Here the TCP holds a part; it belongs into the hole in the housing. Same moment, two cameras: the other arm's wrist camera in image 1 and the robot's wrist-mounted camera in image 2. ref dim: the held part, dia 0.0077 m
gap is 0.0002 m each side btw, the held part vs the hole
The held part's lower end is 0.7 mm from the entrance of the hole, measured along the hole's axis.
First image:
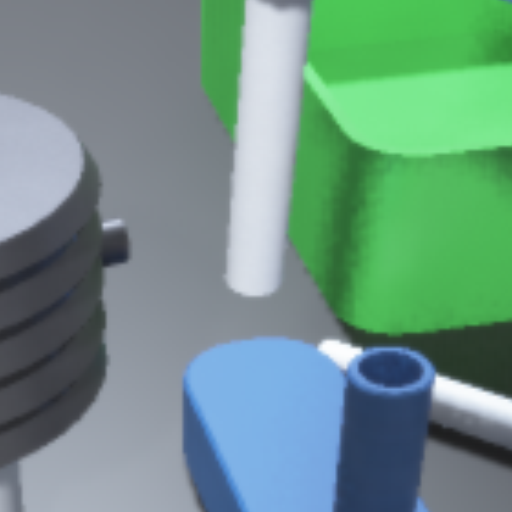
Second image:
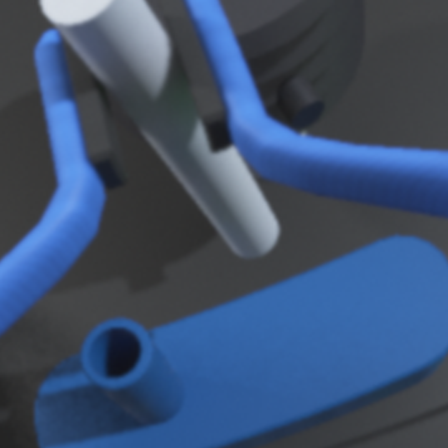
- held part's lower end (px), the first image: (253, 278)
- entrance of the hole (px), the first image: (391, 369)
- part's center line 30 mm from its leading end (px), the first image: (272, 79)
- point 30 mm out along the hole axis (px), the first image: (418, 142)
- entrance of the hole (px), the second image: (114, 352)
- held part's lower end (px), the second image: (253, 233)
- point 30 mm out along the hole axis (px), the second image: (51, 285)
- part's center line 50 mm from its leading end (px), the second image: (130, 53)
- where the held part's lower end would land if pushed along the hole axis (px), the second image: (253, 235)
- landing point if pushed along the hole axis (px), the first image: (253, 282)

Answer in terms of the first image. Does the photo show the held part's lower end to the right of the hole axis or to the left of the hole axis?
left

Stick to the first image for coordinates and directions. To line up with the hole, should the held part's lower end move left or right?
right

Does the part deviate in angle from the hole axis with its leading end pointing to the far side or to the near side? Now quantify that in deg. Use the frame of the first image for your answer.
far side, 8°

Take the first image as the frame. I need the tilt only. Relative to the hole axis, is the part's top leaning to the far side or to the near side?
near side

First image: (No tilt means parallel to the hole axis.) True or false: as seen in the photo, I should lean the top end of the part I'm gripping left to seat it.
True

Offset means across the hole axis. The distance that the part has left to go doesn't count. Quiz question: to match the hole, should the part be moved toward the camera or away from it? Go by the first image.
Toward it

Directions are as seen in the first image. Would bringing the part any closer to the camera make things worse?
No

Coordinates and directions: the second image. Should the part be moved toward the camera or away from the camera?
toward the camera

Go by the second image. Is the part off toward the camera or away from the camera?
away from the camera
